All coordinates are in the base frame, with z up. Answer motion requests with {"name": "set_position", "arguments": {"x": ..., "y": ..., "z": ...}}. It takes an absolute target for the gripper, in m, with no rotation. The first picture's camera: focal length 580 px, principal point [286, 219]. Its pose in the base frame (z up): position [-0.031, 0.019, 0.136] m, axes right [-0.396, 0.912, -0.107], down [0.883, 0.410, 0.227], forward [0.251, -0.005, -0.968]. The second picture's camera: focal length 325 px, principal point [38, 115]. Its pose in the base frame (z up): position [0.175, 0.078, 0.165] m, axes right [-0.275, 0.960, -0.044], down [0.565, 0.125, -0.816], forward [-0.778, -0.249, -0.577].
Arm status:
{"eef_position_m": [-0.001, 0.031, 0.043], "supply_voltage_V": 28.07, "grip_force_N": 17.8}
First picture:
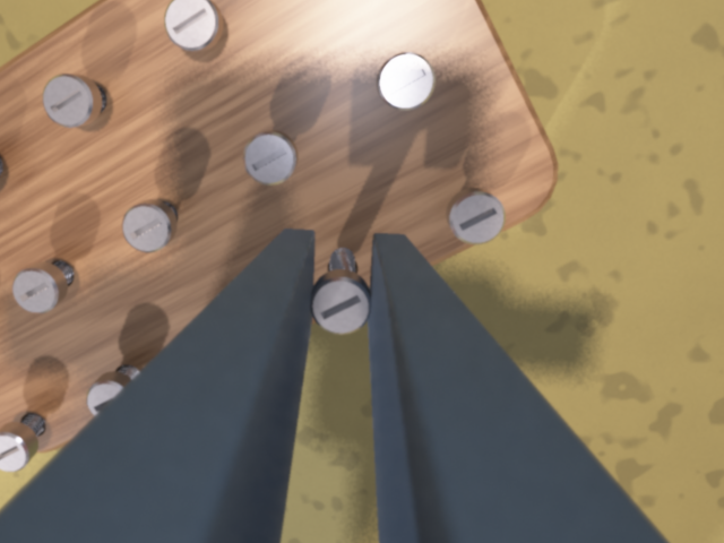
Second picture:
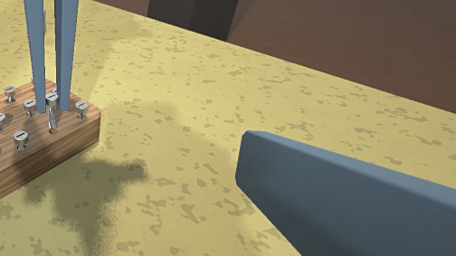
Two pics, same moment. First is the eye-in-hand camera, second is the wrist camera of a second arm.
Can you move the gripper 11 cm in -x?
{"name": "set_position", "arguments": {"x": -0.111, "y": 0.031, "z": 0.043}}

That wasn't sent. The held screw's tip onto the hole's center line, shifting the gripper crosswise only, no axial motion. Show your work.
Now at [-0.001, 0.031, 0.043]
Move by [0.002, 0.001, 0.000]
x: -0.001 + 0.002 = 0.001
y: 0.031 + 0.001 = 0.032
z: 0.043 + 0.000 = 0.043
Answer: {"name": "set_position", "arguments": {"x": 0.001, "y": 0.032, "z": 0.043}}
